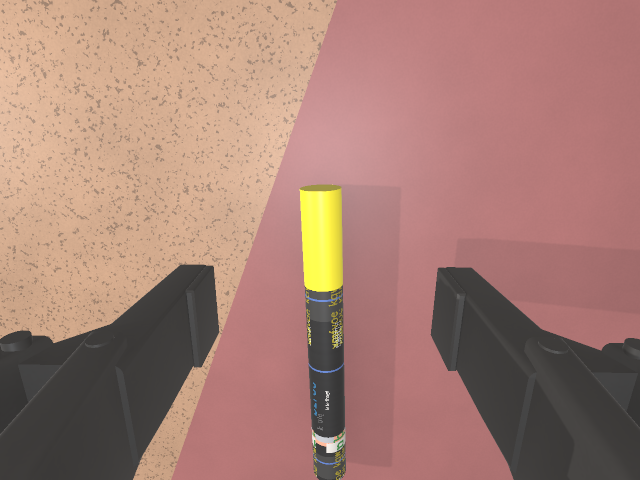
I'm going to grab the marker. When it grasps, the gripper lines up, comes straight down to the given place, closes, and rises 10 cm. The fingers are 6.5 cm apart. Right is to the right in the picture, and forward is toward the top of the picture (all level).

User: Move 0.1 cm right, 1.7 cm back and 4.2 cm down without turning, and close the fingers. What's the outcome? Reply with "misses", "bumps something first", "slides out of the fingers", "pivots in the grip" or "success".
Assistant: success

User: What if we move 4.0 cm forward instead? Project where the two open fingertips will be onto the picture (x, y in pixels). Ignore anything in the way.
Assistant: (204, 165) and (447, 166)

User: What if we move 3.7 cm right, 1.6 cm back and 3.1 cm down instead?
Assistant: (335, 301) and (502, 303)

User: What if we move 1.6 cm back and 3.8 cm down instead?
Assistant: (245, 293) and (405, 294)
